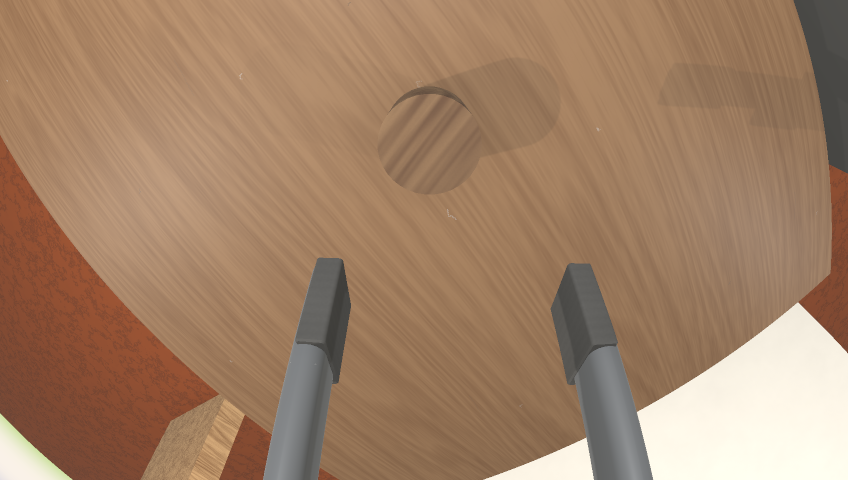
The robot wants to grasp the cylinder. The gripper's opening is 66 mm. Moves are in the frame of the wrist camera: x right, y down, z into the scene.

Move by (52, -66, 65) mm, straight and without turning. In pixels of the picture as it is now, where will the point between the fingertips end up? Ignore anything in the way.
(548, 136)

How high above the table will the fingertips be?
58 mm

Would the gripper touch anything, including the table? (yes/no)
no

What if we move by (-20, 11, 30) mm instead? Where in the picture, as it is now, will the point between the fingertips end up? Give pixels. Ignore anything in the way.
(396, 305)

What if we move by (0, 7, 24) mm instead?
(449, 298)
